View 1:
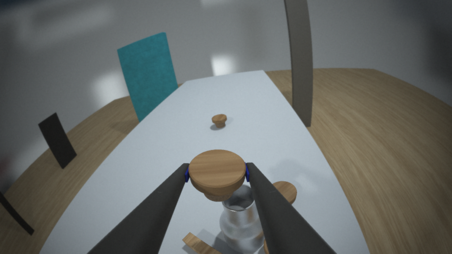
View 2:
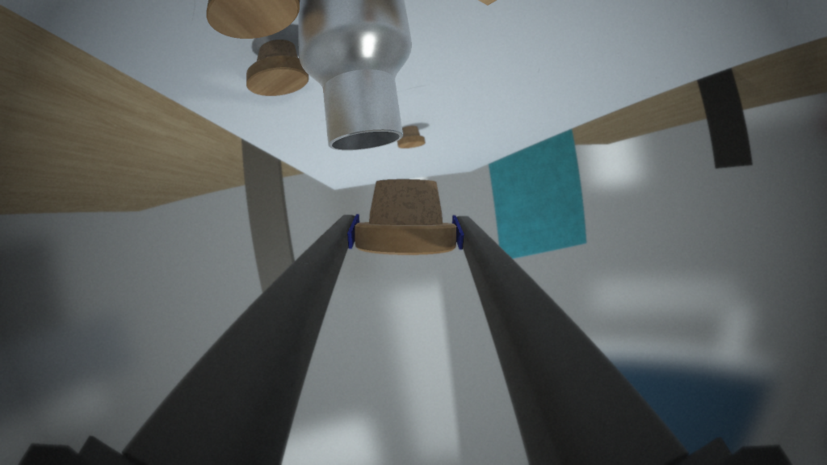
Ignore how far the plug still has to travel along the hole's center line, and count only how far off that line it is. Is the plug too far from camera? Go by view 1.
No
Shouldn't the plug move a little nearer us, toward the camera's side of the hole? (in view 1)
No
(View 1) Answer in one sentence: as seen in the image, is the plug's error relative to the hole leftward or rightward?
Its error is leftward.
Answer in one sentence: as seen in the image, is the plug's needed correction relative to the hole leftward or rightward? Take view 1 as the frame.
Its needed correction is rightward.
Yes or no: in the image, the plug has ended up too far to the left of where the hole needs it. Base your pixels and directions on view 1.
Yes
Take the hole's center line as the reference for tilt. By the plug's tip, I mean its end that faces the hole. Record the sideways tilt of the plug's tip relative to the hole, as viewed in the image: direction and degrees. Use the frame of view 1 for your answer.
Left, 8.6°
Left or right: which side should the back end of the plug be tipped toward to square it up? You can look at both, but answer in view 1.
Left
